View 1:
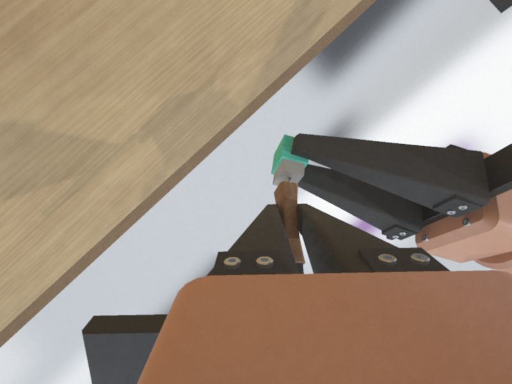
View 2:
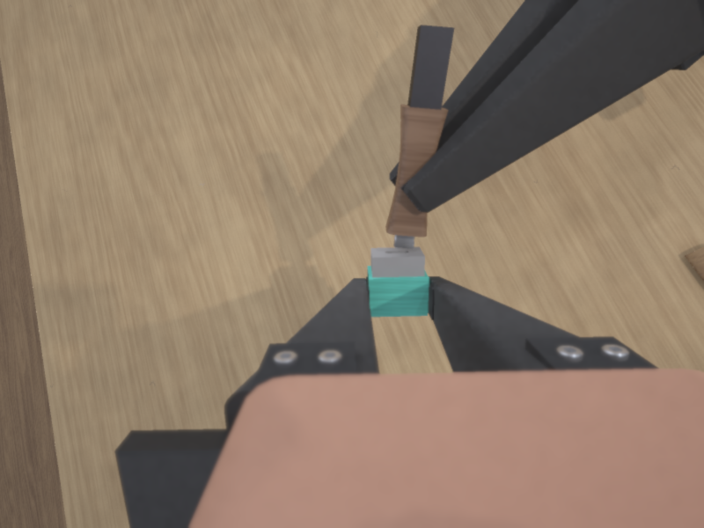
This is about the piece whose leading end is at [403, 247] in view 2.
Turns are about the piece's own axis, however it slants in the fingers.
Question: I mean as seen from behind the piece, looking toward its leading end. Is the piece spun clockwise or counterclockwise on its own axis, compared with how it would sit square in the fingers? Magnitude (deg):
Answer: clockwise, 15°

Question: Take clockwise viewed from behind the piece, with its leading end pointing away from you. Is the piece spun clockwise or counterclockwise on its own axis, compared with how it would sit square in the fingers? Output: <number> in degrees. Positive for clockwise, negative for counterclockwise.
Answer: 15

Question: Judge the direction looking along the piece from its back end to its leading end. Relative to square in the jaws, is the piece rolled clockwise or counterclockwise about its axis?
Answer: clockwise

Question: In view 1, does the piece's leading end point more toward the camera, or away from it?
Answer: away

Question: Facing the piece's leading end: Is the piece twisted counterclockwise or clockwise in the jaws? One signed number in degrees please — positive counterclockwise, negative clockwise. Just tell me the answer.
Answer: 15
